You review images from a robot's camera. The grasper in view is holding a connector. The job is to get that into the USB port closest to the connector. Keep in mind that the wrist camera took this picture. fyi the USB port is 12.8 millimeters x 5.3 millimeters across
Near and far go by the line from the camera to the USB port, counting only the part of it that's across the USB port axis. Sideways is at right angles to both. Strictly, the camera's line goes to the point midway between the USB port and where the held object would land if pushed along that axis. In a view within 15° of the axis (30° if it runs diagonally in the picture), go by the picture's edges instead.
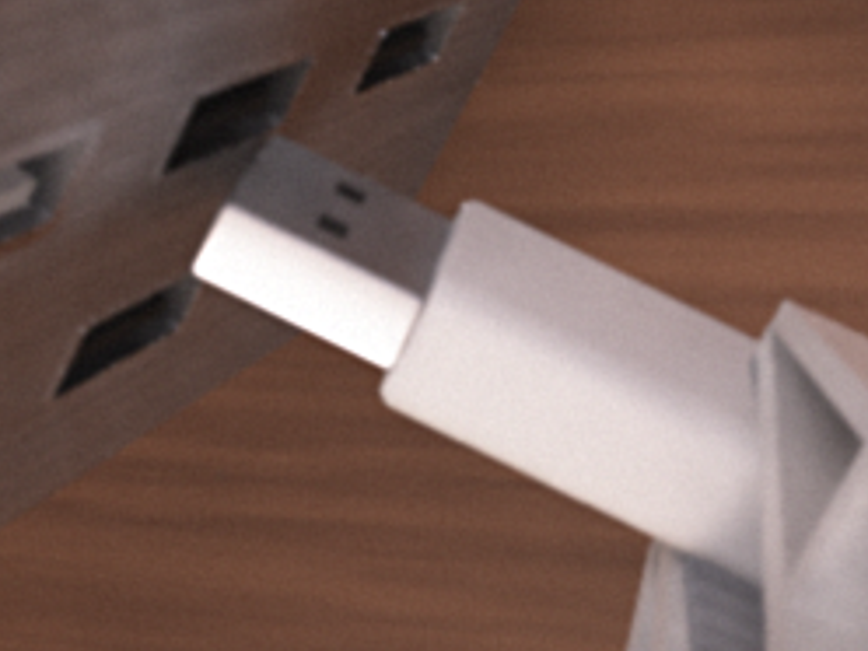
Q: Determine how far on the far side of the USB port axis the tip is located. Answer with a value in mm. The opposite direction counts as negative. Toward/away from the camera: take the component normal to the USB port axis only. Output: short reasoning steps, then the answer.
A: Tip at (234, 197), USB port at (240, 112)
Gap along the axis ≈ 1.9 mm
Pushed straight in, it lands at (208, 179)
Its miss has a component of 13.2 px away from the camera
Scale that way ≈ 6.05 px/mm
Offset = 13.2 / 6.05 = 2.2 mm
Answer: 2.2

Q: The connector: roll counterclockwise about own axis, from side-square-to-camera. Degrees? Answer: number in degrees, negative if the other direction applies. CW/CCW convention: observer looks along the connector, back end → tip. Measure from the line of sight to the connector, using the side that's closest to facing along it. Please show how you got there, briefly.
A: Across its tip, its midline runs from (217, 231) to (250, 164)
Square to the camera, that would run from (214, 234) to (253, 161)
So it's rolled about 24° counterclockwise
Answer: 24

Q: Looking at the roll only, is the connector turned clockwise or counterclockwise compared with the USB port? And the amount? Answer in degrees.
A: clockwise, 4°

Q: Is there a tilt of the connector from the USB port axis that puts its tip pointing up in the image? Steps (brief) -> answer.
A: Tip at (234, 197)
30 mm back along its center line: (706, 432)
If it were straight, that would be at (678, 515)
The difference has a component of 84.5 px up in the image
At about 18.81 px/mm, that's 84.5 / 18.81 = 4.5 mm
Its back end leans asin(4.5 / 30) = 9° that way, so its tip points down in the image
Answer: no

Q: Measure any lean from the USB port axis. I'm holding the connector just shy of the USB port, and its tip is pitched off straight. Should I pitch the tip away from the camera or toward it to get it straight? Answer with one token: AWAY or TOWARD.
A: AWAY

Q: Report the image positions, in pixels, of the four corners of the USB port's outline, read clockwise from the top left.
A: (196, 95), (316, 53), (279, 126), (157, 178)

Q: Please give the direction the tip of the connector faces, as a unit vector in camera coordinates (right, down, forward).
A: [-0.89, -0.45, -0.05]

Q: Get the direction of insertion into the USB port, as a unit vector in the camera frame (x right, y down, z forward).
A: [-0.82, -0.51, 0.25]

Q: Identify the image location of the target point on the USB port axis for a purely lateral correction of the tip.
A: (267, 131)

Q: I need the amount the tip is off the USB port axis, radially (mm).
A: 4.6 mm
